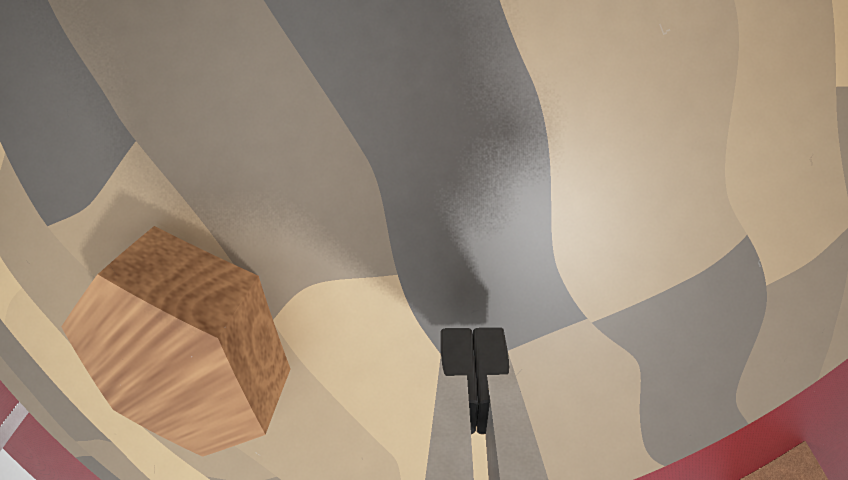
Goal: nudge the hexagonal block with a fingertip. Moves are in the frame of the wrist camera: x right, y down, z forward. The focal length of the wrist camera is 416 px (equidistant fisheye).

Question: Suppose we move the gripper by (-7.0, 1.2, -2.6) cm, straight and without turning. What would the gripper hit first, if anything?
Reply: Nothing

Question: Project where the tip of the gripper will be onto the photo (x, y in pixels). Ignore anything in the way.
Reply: (208, 403)

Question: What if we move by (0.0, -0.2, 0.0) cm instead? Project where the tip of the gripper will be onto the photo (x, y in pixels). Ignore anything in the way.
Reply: (470, 338)

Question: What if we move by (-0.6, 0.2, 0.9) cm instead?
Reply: (447, 343)

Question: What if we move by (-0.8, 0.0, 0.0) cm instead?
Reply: (445, 345)
